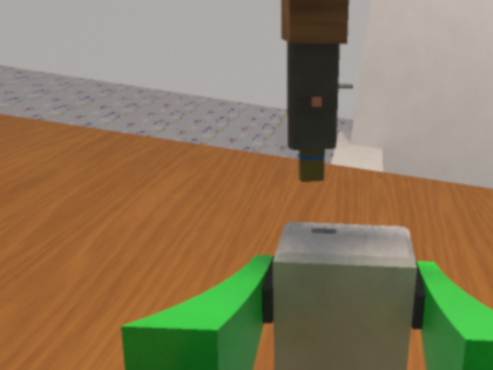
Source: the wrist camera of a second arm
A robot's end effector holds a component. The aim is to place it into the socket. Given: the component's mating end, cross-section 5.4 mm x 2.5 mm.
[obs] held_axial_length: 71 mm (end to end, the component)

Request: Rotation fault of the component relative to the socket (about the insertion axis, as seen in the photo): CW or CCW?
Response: CCW

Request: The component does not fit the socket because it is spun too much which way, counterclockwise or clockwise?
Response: counterclockwise

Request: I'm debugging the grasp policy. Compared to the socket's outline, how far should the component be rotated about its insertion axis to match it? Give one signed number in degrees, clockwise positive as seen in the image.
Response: 18°

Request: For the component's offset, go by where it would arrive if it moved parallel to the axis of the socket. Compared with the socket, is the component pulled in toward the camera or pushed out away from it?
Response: Pushed out

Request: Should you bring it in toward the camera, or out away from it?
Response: In toward the camera

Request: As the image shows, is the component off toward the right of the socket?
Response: No
